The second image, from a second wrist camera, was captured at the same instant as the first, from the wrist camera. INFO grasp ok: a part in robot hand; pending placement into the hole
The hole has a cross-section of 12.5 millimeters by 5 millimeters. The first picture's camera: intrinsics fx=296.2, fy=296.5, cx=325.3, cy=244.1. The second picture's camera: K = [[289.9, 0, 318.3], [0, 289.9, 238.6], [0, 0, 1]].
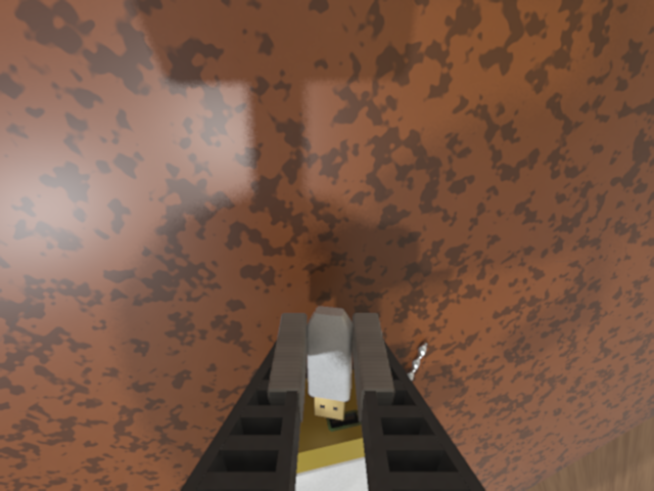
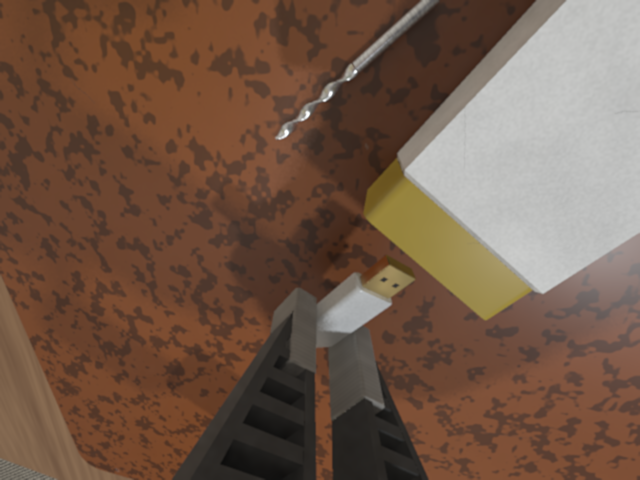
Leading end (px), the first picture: (329, 413)
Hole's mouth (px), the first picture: (343, 420)
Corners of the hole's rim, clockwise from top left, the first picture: (328, 417), (356, 411), (359, 422), (331, 429)
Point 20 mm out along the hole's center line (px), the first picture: (345, 388)
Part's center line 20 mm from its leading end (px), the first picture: (329, 375)
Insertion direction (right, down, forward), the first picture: [0.00, 0.89, 0.45]
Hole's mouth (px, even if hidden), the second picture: (402, 239)
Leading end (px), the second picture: (401, 266)
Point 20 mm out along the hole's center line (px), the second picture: (357, 281)
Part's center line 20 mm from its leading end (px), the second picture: (357, 300)
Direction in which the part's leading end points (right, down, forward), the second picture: [0.60, -0.62, -0.50]
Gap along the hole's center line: 7 mm
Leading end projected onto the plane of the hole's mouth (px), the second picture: (418, 252)
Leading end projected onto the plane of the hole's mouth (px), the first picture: (329, 422)

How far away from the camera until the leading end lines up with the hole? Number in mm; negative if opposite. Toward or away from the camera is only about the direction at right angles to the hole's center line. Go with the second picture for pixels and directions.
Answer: -2

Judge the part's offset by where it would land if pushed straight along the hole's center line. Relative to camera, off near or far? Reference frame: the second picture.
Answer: Far

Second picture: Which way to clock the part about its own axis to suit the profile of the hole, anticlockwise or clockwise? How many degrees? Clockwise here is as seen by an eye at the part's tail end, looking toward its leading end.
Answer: Anticlockwise, 24 degrees

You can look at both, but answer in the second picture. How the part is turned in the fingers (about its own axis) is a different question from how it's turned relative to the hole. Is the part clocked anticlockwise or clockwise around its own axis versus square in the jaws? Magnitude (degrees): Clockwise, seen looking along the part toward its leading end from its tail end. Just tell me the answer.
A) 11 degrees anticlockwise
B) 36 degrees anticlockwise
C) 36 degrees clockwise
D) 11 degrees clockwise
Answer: D
